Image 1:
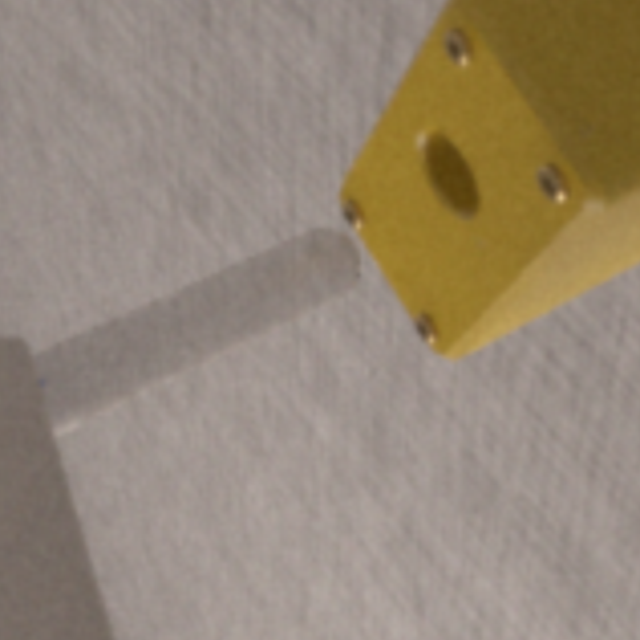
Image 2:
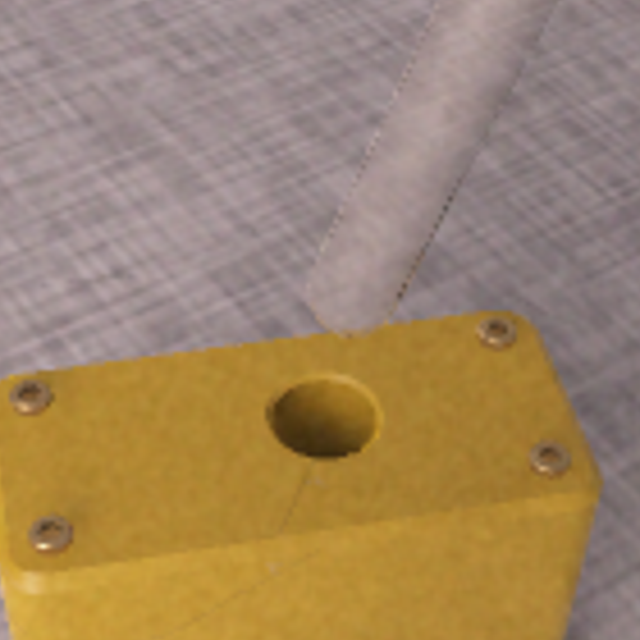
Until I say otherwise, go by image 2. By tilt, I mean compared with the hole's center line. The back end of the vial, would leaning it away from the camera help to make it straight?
No
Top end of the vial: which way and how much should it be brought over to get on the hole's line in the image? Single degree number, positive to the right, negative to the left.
-18°
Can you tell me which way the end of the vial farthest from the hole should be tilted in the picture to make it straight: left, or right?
Left
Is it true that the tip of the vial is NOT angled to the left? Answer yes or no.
no
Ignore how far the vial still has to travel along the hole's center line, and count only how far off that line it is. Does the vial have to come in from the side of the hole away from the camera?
No
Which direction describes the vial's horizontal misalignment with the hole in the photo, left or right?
Right
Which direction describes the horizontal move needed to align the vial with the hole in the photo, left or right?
Left
